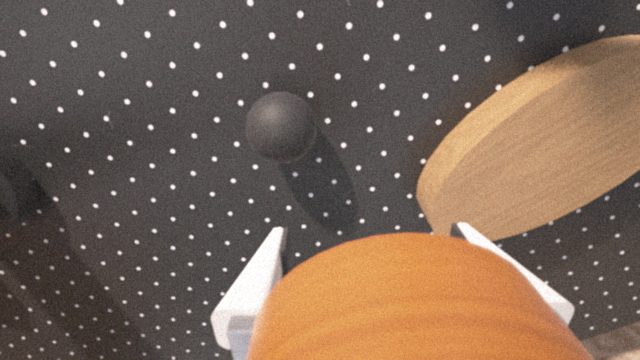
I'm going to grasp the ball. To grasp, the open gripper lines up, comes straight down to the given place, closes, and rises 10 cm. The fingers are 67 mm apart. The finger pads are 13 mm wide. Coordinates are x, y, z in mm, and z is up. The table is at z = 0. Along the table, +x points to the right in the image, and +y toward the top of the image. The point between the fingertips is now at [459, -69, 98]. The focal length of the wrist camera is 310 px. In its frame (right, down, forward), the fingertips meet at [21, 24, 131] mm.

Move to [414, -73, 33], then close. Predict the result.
The fingers miss it, and close on air.
